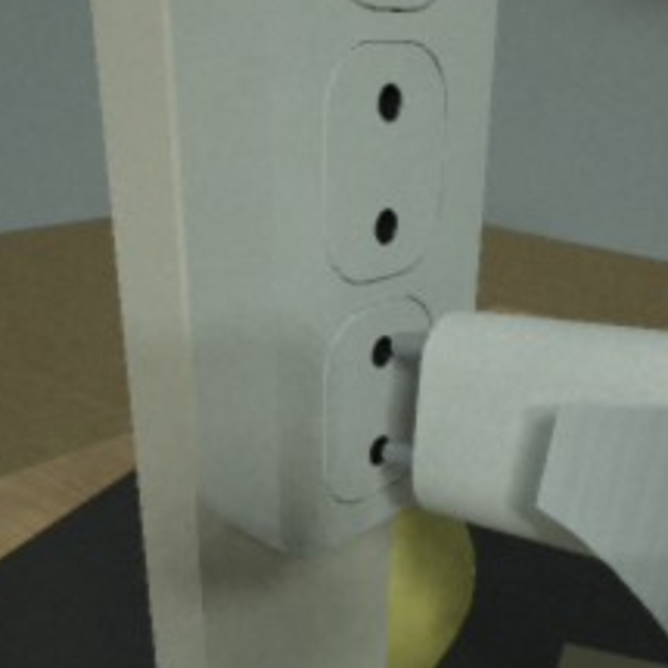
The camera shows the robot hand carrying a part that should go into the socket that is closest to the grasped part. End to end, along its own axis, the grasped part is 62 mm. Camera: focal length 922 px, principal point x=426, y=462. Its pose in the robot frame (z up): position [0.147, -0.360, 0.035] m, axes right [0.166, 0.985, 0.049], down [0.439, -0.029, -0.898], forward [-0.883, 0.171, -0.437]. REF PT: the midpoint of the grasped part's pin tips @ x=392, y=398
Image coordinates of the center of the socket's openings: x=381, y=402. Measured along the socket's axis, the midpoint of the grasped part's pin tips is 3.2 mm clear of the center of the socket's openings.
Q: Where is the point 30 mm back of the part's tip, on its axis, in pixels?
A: x=539, y=425

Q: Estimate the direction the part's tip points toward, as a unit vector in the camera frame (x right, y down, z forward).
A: [-0.78, -0.18, 0.59]

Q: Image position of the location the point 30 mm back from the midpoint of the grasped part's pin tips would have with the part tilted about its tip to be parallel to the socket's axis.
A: x=537, y=449

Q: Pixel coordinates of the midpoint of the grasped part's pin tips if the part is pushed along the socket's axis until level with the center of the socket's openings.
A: x=379, y=393

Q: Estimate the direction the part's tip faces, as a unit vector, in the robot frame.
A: [-0.73, -0.67, -0.13]

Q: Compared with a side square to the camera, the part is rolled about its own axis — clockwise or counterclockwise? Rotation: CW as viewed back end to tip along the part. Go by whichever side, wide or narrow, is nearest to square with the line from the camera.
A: Counterclockwise

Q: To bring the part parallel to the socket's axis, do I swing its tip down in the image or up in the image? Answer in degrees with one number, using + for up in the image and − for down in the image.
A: 7

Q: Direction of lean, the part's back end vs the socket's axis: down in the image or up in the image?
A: Up

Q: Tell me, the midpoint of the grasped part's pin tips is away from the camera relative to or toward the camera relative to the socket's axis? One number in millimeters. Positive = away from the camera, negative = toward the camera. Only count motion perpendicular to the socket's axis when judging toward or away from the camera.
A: -1

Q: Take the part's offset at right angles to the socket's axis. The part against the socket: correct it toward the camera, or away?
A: away

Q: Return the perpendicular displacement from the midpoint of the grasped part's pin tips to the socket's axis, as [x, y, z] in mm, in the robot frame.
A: [-0.4, 0.4, -1.9]

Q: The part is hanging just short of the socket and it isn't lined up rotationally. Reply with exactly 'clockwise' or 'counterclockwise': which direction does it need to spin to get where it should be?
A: counterclockwise

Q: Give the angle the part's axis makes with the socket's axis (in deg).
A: 8°

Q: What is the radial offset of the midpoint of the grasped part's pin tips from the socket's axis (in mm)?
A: 2 mm
